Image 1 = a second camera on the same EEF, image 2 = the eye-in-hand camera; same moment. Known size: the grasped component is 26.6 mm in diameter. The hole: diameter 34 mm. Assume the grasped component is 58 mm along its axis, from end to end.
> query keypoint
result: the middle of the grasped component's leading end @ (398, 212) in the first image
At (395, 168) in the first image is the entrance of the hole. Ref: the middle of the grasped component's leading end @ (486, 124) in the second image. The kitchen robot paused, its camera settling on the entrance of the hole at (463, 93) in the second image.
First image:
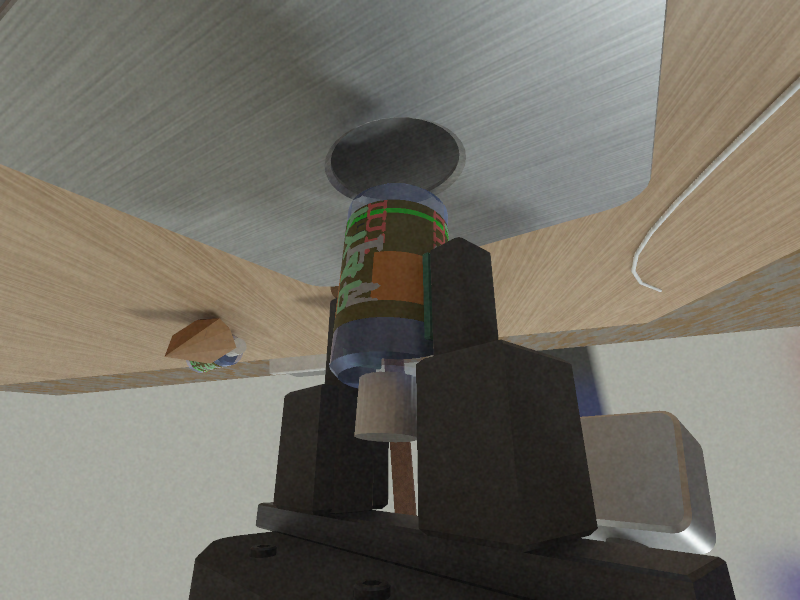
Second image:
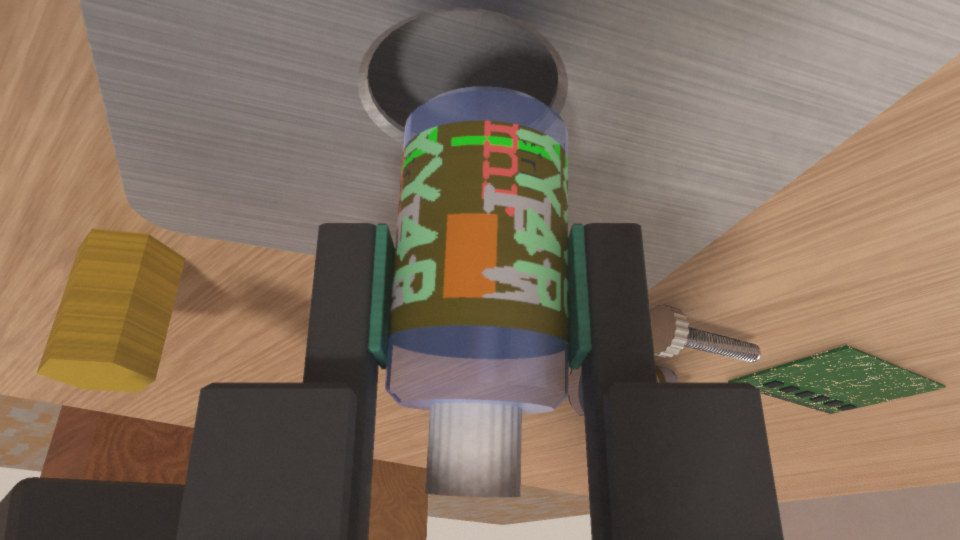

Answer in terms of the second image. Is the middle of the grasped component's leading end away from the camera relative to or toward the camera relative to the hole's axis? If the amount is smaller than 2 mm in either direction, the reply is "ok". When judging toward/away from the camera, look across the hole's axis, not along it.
Toward
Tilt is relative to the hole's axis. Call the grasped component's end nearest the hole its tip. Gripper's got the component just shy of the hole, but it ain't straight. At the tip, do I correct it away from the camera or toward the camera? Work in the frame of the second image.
Away
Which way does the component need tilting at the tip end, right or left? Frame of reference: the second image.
Left
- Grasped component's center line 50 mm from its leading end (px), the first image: (388, 398)
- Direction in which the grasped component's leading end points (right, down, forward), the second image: [0.04, -0.96, 0.29]
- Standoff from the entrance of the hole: 10 mm
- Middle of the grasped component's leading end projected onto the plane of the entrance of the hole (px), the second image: (486, 79)
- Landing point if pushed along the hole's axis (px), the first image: (395, 180)
